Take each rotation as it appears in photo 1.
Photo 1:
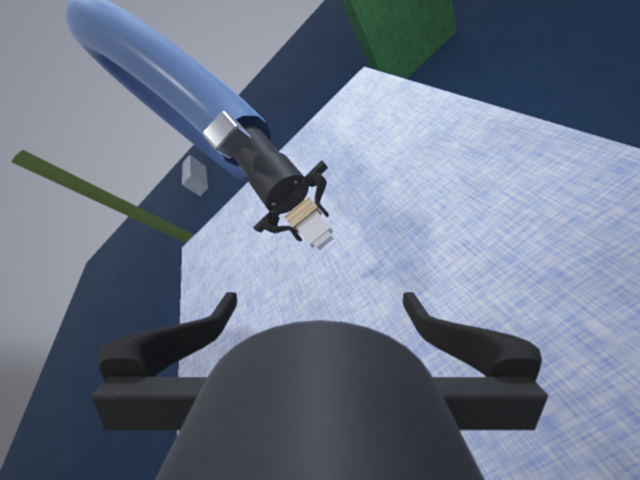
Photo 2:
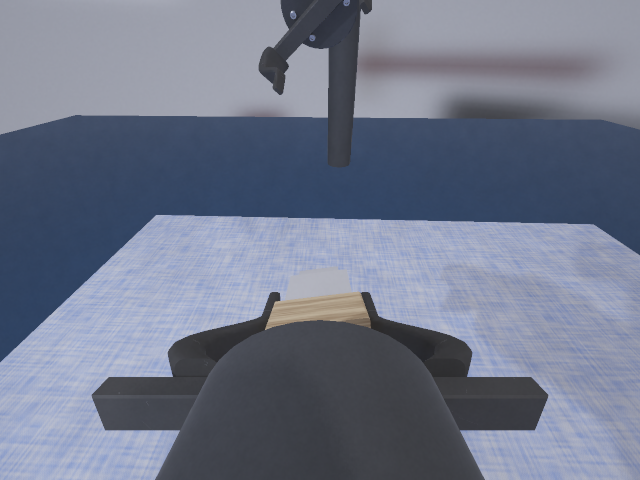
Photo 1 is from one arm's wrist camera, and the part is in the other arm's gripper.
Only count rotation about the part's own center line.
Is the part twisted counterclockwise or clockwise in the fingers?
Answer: clockwise
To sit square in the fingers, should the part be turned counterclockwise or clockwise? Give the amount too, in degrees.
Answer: counterclockwise, 7.8 degrees
